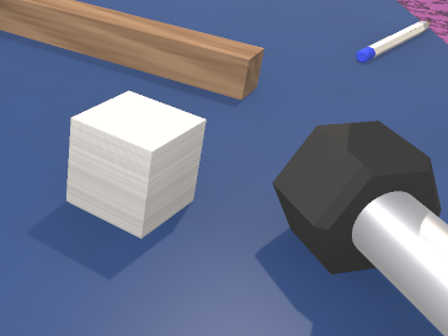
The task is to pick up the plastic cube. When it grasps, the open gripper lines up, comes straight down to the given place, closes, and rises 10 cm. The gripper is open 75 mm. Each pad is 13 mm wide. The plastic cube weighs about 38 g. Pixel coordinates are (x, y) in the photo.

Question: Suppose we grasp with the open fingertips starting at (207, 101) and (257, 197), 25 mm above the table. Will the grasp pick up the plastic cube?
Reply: No.
